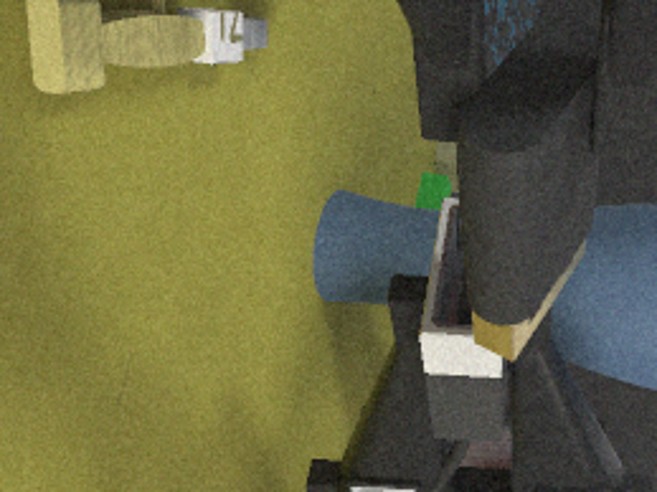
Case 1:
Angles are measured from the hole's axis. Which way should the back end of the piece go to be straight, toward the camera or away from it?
Away from the camera, by 4°.

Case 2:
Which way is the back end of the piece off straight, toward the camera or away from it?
Toward the camera, by 4°.

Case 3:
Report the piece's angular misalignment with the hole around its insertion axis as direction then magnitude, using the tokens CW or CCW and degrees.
CW 25

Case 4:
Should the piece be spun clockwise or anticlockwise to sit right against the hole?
anticlockwise

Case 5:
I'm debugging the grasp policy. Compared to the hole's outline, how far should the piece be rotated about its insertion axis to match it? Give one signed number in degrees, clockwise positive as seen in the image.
-25°

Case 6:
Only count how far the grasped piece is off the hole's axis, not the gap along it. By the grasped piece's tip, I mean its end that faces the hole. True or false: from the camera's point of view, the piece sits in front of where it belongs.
True

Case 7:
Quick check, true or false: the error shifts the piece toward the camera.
True

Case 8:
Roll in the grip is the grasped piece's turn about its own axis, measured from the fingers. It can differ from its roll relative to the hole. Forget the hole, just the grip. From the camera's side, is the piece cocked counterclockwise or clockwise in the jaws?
clockwise

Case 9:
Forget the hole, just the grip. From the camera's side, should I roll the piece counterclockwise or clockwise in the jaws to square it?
counterclockwise

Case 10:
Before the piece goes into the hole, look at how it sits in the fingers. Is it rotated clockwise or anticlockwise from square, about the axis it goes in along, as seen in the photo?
It's rotated clockwise from square.

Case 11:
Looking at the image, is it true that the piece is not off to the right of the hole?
No
